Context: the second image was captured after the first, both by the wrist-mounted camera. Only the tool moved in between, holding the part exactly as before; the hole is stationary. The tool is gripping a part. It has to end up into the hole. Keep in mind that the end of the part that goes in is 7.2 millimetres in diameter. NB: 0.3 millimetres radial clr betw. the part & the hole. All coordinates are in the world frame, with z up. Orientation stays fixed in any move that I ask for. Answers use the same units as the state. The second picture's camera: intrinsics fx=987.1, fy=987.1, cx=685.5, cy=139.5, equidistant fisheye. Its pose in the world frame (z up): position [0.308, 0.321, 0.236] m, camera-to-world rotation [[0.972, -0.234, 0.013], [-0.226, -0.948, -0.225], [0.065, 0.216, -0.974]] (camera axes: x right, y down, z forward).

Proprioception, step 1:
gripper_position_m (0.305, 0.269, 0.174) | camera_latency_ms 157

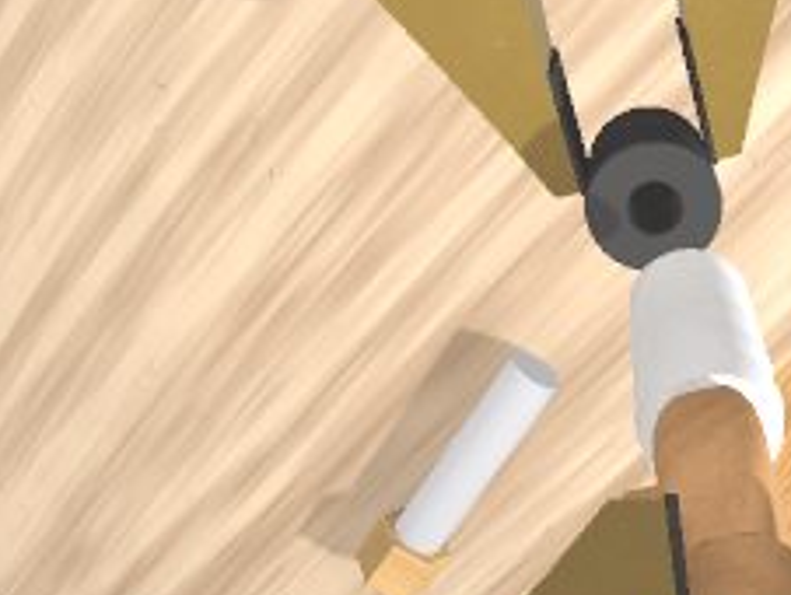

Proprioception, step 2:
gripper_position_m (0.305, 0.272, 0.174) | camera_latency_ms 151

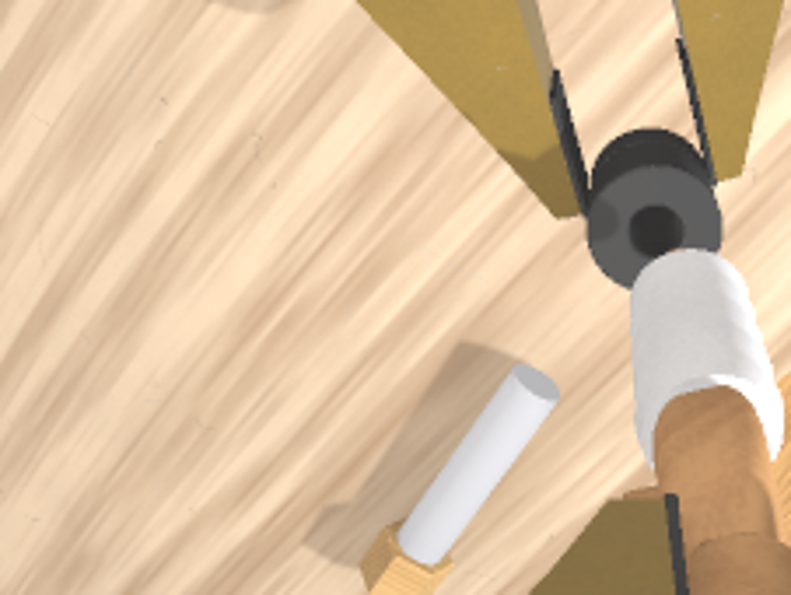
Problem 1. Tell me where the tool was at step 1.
(0.305, 0.269, 0.174)
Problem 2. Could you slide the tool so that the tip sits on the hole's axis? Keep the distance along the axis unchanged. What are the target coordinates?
(0.302, 0.275, 0.174)
